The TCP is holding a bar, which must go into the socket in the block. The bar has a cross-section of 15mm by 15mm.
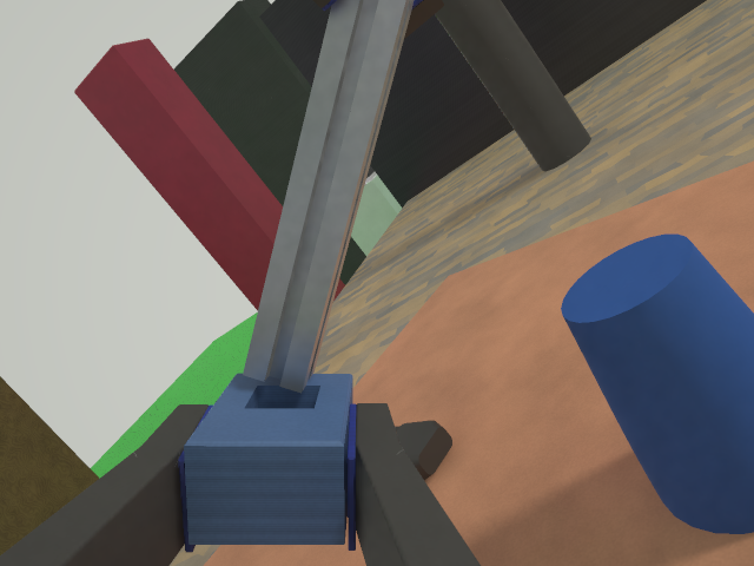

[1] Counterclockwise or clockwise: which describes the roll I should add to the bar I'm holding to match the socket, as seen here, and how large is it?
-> Counterclockwise, 6°.
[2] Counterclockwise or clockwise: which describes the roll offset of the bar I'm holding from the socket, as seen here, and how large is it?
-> Clockwise, 6°.
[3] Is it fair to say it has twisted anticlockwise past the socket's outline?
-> No
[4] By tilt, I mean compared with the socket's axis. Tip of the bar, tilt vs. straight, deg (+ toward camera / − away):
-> -7°
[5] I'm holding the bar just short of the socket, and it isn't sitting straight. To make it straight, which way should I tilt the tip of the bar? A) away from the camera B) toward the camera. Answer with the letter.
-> B
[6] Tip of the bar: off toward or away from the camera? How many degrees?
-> Away, 7°
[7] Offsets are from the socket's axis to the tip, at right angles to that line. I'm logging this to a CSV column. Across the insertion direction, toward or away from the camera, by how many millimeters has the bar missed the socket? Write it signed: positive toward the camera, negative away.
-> -10
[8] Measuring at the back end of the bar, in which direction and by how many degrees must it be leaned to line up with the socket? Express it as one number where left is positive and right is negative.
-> +15°
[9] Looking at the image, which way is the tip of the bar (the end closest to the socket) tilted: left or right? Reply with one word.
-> left
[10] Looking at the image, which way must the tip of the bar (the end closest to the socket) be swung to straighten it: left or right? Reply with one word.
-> right
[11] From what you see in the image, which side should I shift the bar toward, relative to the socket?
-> The right
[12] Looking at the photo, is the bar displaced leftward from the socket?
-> Yes
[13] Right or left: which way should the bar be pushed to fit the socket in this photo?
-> It should be pushed to the right.
